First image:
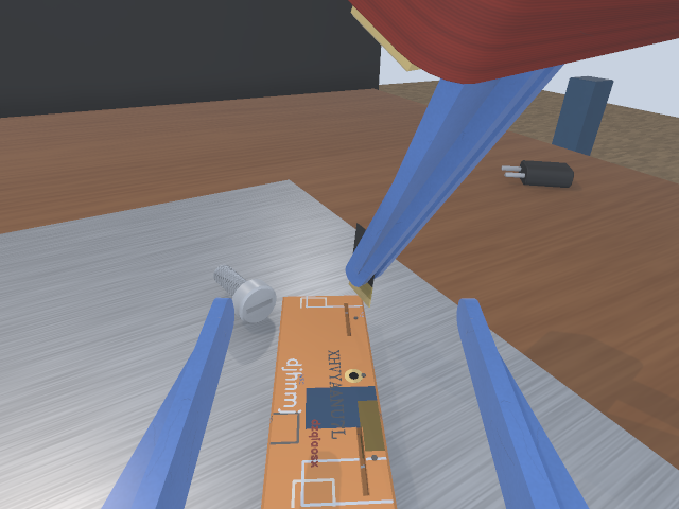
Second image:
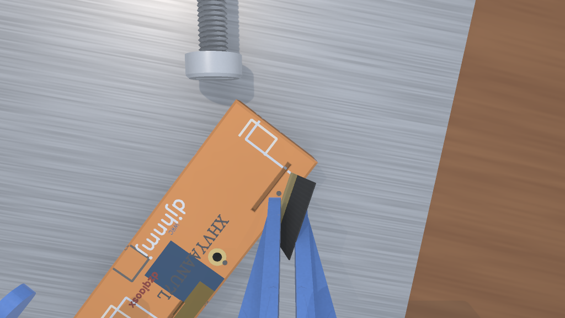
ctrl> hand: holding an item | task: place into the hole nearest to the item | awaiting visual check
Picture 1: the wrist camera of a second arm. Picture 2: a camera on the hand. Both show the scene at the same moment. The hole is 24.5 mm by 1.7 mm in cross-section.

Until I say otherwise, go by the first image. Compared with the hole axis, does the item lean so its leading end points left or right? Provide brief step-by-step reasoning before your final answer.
Leading end at (358, 295)
10 mm back along its center line: (361, 275)
If it were straight, that would be at (359, 277)
The difference has a component of 1.8 px right
At about 2.19 px/mm, that's 1.8 / 2.19 = 0.8 mm
Its back end leans asin(0.8 / 10) = 5° that way, so its leading end points left
Answer: left
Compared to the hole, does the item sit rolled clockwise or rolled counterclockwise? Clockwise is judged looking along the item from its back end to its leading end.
counterclockwise
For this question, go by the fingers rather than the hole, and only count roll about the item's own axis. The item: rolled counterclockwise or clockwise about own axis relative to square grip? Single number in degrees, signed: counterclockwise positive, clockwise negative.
-19
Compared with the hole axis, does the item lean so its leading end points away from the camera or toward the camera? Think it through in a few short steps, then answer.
If it were straight, the item would be seen about 54° from end-on
It's seen about 64° from end-on
Its back end leans 64 - 54 = 10° away from the camera, so its leading end points toward the camera
Answer: toward
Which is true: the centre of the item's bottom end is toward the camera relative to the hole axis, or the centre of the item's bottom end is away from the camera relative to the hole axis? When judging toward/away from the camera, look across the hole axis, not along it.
away
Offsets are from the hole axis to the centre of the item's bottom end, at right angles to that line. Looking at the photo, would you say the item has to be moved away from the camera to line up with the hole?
No
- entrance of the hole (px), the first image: (347, 318)
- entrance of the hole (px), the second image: (271, 187)
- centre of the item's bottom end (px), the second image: (281, 202)
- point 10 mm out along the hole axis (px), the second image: (270, 192)
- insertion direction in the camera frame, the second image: [-0.02, -0.12, 0.99]
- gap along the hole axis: 13.5 mm
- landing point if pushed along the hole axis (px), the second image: (280, 194)
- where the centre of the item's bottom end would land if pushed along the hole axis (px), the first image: (357, 318)
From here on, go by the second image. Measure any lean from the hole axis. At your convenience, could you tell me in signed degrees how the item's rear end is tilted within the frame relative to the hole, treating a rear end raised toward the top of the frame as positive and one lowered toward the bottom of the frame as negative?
+4°
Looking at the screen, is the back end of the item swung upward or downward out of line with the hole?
upward
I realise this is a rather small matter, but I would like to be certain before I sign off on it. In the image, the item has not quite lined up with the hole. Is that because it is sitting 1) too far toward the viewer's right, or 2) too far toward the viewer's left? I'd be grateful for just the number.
1
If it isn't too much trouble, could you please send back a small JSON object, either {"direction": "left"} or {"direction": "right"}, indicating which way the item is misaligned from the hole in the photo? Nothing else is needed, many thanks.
{"direction": "right"}
